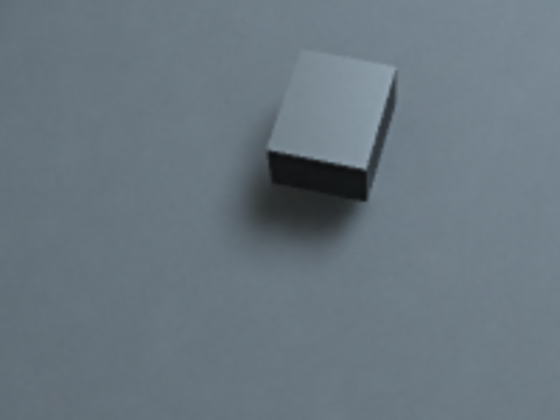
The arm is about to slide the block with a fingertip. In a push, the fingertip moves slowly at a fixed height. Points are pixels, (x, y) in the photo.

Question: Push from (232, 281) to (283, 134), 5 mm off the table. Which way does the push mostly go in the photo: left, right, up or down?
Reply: up

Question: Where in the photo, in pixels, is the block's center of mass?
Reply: (334, 124)

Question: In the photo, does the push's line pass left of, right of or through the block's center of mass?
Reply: Left of it

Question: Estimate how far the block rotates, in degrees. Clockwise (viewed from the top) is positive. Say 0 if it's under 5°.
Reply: 34
